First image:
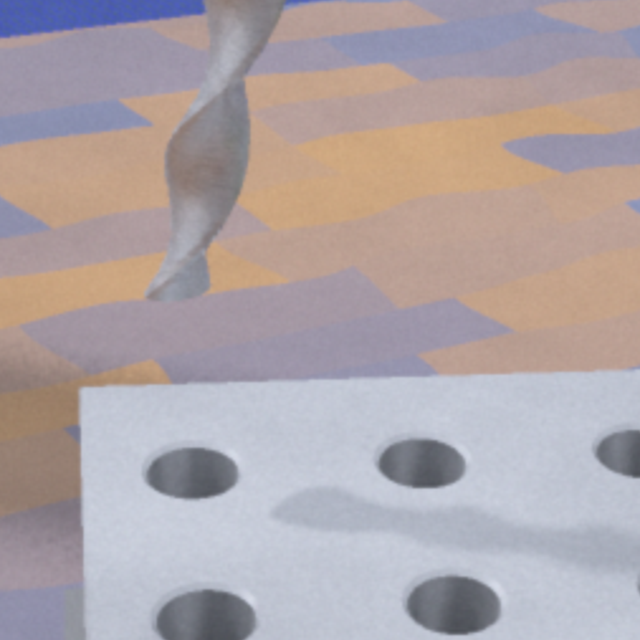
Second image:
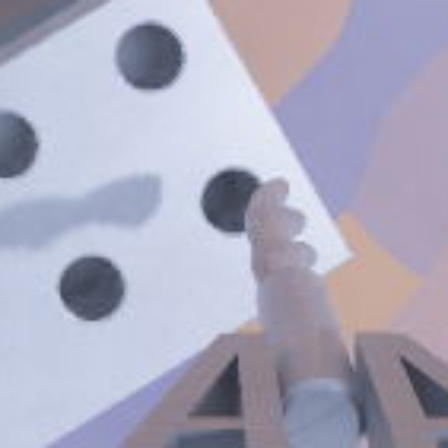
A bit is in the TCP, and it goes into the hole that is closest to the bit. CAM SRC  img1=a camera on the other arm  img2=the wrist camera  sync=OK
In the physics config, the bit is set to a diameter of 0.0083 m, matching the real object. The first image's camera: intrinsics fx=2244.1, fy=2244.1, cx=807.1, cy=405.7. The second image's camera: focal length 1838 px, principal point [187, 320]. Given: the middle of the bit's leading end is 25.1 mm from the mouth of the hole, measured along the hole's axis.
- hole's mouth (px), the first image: [193, 469]
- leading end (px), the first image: [177, 289]
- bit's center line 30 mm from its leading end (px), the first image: [233, 38]
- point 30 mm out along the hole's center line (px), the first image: [191, 240]
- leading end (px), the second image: [271, 204]
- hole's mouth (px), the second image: [234, 202]
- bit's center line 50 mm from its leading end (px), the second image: [290, 289]
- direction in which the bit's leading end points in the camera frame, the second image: [0.00, -0.26, 0.97]
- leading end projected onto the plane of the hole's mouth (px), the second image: [236, 186]
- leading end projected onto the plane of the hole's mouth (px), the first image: [180, 480]

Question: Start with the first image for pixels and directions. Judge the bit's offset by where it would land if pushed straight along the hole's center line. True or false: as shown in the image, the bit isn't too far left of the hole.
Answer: False

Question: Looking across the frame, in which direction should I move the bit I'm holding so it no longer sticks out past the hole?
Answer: To the right.

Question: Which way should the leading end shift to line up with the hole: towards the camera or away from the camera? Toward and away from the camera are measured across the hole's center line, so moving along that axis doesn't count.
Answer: away

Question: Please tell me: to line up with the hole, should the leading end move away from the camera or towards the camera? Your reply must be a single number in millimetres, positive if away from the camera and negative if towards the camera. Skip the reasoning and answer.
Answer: 2.0
